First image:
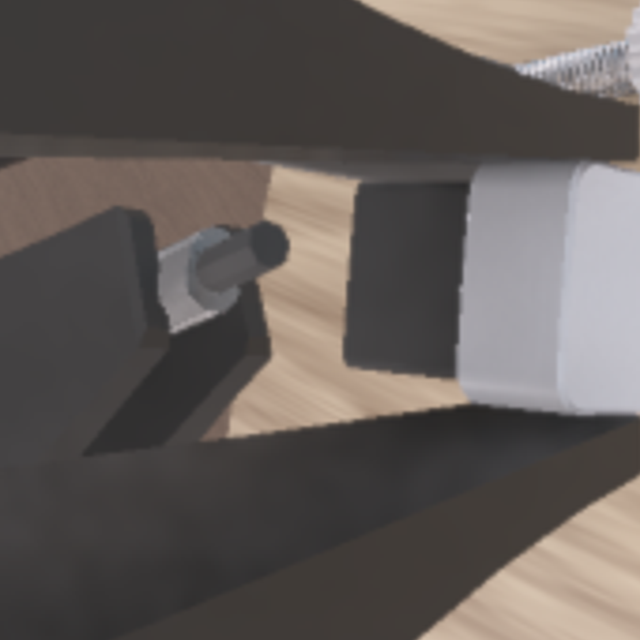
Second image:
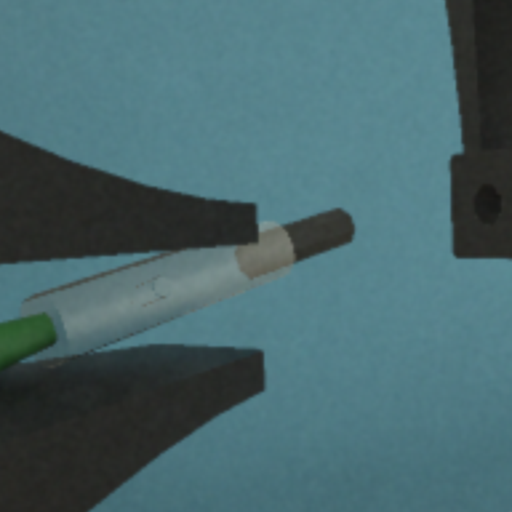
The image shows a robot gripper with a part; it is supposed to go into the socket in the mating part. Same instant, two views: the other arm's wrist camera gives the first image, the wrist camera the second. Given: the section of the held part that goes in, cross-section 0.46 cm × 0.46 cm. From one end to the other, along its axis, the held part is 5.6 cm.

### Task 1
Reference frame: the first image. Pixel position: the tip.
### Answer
(270, 244)
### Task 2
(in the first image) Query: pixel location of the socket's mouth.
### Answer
(410, 281)
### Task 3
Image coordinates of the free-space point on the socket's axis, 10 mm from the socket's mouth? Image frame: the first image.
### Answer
(333, 277)
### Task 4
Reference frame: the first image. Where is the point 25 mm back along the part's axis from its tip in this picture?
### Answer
(170, 290)
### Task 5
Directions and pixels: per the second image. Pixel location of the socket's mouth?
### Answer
(486, 204)
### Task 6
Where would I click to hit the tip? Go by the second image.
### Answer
(341, 226)
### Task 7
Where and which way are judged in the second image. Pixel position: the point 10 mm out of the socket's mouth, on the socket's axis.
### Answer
(431, 205)
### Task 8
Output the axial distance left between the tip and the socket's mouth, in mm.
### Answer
22.4 mm
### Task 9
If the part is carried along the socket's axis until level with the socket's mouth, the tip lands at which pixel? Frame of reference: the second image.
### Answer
(473, 222)
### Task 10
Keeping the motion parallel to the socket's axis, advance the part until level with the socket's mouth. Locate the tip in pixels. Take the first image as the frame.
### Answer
(431, 250)
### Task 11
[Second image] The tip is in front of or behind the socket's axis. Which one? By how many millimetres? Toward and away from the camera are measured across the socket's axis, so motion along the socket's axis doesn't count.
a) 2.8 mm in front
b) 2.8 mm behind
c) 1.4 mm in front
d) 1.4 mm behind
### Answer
b
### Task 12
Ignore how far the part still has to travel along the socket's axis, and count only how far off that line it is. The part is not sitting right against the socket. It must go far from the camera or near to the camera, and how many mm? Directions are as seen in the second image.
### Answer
Near to the camera, by 2.8 mm.
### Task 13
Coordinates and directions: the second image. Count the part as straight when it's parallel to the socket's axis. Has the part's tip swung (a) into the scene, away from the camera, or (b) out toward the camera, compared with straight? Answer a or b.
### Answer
a
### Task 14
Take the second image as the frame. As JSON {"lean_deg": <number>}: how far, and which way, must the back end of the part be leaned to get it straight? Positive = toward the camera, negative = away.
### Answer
{"lean_deg": -12}
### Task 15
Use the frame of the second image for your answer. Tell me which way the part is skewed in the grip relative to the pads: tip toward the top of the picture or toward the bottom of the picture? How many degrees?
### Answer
Up, 12°
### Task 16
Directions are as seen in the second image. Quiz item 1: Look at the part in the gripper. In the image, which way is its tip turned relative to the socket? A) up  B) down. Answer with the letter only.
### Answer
A
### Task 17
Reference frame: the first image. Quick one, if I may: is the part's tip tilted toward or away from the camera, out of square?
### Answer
Toward
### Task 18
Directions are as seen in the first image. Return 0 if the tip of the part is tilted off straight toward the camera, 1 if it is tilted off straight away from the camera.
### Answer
0
